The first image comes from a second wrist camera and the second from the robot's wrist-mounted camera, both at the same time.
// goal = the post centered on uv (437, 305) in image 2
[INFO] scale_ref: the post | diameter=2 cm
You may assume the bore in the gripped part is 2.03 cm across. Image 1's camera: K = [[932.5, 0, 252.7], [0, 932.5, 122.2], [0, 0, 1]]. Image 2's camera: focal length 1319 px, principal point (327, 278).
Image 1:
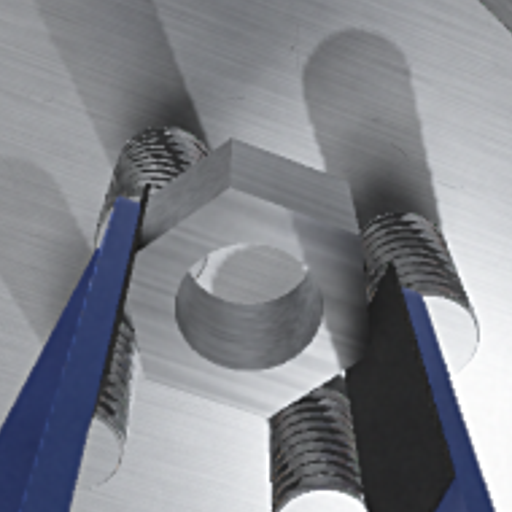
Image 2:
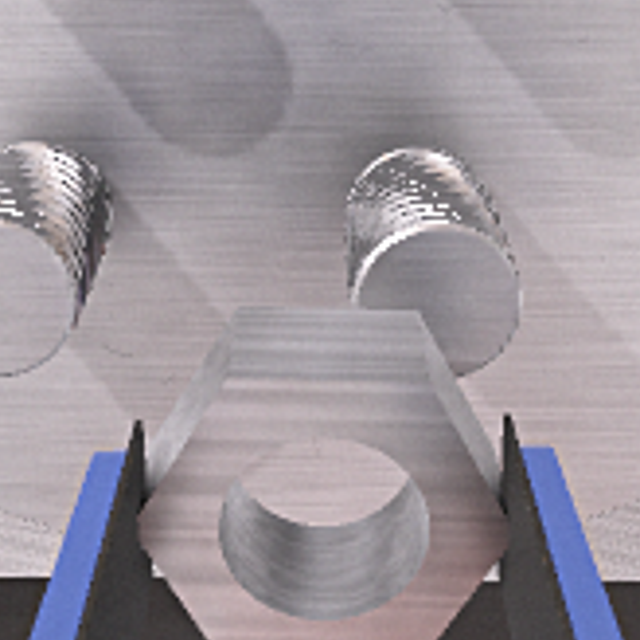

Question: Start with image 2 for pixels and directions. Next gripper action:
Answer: Move the gripped part 14 mm to the right and 10 mm nearer to the camera. Then guide it straight on.
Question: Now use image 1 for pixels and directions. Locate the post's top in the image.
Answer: (151, 248)
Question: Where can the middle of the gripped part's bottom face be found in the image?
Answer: (248, 247)
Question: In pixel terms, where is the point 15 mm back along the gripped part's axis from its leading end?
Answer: (249, 301)
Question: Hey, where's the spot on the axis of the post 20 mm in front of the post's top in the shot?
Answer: (138, 316)
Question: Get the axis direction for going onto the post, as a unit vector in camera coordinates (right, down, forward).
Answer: [-0.01, -0.37, 0.93]
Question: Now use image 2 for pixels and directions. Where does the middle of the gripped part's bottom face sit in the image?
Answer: (323, 445)
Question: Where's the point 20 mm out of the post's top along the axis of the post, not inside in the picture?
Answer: (454, 385)
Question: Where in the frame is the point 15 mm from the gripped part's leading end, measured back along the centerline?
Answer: (324, 520)
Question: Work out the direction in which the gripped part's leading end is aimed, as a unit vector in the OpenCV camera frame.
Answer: [-0.01, -0.37, 0.93]
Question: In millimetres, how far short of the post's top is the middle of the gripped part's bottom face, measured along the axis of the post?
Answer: 11 mm
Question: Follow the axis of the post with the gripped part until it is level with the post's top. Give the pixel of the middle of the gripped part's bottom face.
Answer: (323, 399)
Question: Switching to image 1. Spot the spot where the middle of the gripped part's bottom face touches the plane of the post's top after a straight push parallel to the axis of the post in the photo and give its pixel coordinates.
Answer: (248, 214)
